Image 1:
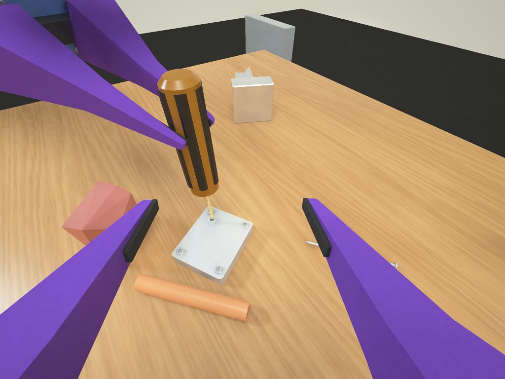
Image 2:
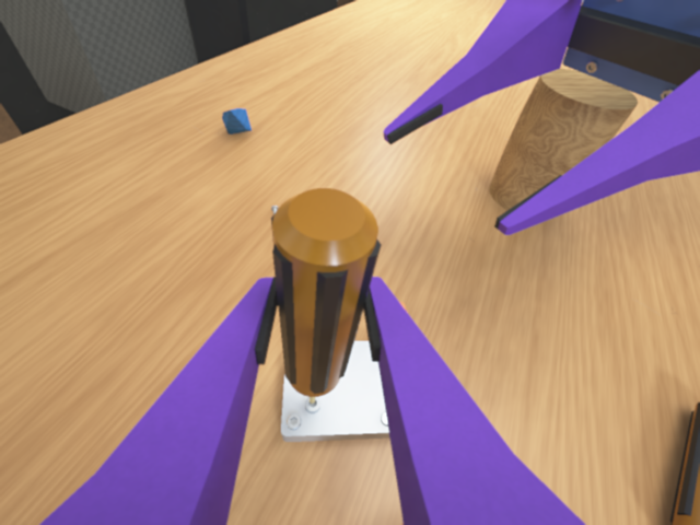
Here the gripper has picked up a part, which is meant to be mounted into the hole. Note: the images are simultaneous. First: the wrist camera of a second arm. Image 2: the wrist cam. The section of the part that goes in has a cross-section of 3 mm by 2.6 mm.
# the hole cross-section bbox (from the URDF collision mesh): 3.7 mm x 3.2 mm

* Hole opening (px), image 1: x=211, y=219
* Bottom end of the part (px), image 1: x=212, y=217
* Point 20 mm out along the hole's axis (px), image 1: x=208, y=203
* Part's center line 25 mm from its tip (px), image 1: x=207, y=198
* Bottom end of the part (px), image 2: x=312, y=400
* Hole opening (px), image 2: x=313, y=403
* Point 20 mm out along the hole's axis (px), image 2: x=313, y=387
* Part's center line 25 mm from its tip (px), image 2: x=313, y=380
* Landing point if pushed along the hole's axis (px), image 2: x=312, y=401
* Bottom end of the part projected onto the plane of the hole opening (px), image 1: x=212, y=219
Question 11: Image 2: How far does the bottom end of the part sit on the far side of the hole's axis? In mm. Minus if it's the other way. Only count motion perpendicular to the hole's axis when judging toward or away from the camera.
0.7
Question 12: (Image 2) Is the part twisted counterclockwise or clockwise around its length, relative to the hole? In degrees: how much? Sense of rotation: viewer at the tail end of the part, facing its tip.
Can't tell exactly from this view: probably between 14° clockwise and 24° counterclockwise. I'd look again from closer, or from another side.
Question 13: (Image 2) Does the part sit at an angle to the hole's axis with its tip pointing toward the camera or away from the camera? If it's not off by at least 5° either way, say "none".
none
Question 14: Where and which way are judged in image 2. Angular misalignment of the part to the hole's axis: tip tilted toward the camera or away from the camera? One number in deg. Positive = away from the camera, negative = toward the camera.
1
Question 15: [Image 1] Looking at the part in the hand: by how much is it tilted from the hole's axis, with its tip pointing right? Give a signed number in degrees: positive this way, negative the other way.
1
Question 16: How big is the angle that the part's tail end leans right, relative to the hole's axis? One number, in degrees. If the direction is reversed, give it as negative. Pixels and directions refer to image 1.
-1
